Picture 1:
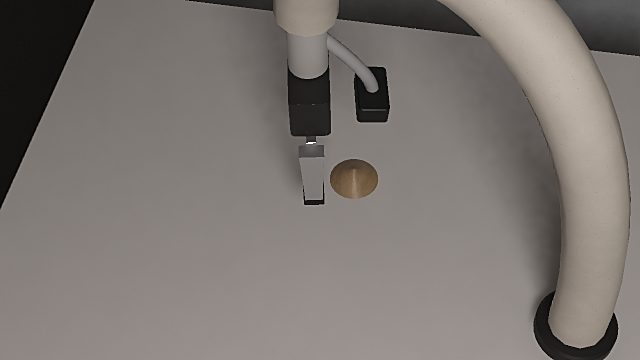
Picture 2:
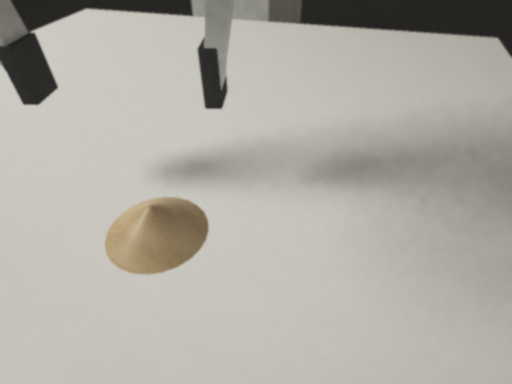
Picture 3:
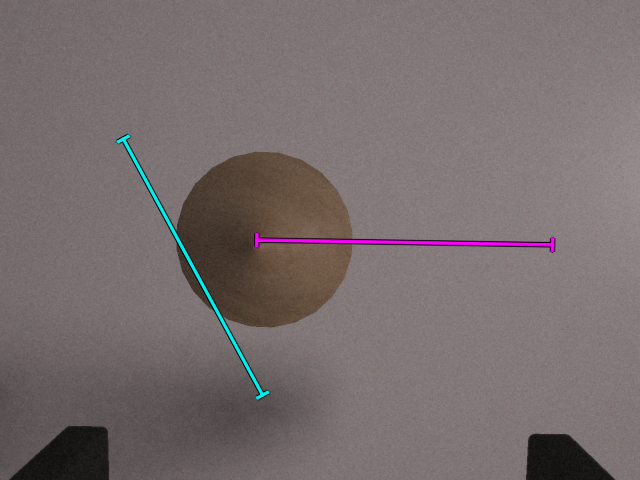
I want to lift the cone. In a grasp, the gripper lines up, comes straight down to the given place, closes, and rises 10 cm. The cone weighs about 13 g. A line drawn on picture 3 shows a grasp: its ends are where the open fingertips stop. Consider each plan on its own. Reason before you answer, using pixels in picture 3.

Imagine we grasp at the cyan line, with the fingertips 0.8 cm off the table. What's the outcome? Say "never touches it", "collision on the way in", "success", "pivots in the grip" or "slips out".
Open fingertips: (123, 139) and (262, 395)
Way in: clear.
The fingers overlap it by 0.4 cm from their tips.
They meet a corner or a slope.
That's too steep for friction to hold.
Answer: slips out

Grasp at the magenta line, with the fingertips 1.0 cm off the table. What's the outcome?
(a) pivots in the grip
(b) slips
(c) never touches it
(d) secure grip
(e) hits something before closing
Open fingertips: (256, 240) and (552, 244)
Way in: a finger hits the cone at (250, 247).
Answer: e
